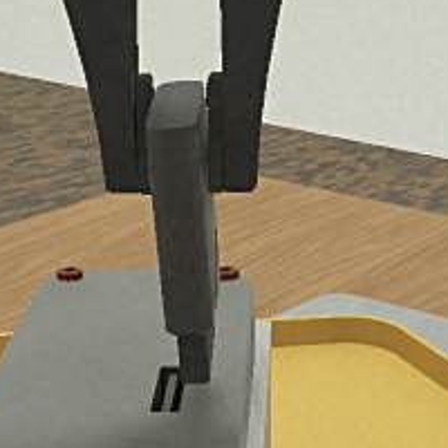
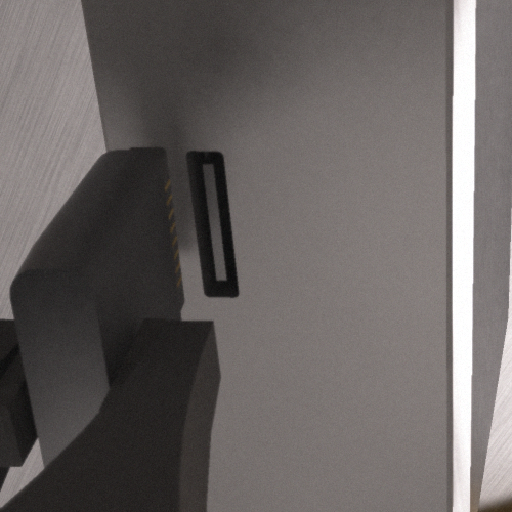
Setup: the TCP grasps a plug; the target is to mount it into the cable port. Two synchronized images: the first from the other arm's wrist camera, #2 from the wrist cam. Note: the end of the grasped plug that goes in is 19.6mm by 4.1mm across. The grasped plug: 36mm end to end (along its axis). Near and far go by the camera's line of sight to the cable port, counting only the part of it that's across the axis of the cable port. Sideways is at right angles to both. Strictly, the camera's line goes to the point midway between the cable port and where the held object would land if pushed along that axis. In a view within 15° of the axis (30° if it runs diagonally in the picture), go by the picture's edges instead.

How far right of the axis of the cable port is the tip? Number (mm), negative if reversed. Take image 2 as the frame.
-5.5
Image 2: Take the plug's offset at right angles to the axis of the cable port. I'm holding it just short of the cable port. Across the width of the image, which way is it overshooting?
To the left.
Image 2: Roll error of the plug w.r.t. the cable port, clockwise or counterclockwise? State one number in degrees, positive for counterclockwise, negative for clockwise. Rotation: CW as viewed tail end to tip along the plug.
0
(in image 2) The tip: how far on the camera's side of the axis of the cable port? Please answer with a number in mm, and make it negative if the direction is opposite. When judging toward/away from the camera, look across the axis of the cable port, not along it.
0.1
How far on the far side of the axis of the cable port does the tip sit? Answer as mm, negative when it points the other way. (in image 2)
-0.1
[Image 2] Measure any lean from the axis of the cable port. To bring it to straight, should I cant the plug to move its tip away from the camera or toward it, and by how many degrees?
Tip toward the camera, 5°
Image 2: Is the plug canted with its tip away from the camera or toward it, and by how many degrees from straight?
Tip away from the camera, 5°
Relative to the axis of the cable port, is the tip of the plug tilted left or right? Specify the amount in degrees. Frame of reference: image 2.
left, 1°
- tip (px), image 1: (198, 356)
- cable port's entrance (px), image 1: (169, 388)
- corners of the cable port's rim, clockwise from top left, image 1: (160, 366), (188, 365), (179, 412), (149, 412)
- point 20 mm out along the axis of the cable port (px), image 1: (164, 253)
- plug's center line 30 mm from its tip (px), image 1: (179, 146)
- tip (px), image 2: (157, 228)
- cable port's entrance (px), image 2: (213, 227)
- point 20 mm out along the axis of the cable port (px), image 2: (172, 316)
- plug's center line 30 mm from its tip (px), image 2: (87, 362)
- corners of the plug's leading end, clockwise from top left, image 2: (127, 146), (166, 146), (185, 304), (150, 304)
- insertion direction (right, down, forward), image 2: [-0.03, -0.50, 0.87]
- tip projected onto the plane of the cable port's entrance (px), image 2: (170, 205)
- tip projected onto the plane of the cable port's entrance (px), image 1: (199, 394)
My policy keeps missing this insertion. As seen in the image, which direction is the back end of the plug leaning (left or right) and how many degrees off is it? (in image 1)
Left, 4 degrees
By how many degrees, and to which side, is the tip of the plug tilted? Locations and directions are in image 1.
4° to the right
